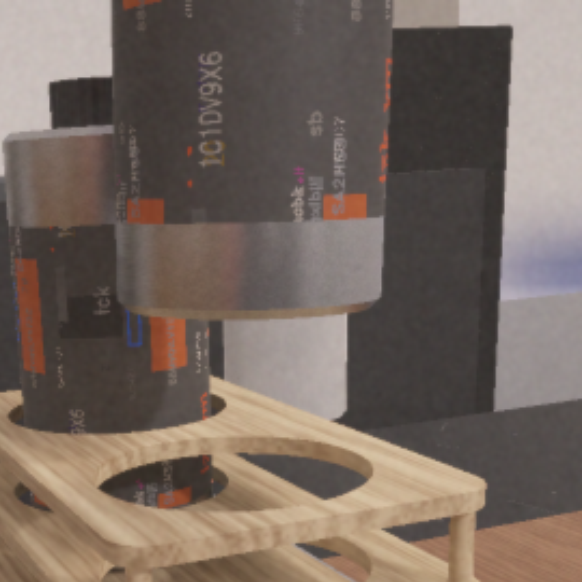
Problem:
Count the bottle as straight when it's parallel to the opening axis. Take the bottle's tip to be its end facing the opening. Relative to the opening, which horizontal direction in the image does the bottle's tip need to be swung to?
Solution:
Right
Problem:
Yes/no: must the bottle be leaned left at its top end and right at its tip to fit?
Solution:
yes
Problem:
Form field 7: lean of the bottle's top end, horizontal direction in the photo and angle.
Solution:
Right, 1.7°
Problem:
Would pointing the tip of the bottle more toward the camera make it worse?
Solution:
Yes
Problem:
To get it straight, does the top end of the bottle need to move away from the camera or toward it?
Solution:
Toward
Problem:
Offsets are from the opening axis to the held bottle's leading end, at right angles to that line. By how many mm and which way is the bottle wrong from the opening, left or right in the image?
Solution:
4.2 mm right
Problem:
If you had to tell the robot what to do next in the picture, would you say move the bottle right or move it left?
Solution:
I'd say move it left.
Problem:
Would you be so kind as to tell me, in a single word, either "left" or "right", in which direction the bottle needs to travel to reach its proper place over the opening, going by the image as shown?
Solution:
left
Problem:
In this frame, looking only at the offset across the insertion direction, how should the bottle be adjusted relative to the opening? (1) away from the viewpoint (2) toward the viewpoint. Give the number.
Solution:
1
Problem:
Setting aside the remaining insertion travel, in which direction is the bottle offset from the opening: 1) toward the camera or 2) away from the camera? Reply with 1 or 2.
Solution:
1
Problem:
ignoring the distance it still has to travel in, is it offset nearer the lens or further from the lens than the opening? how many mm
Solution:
nearer the lens, 9.8 mm
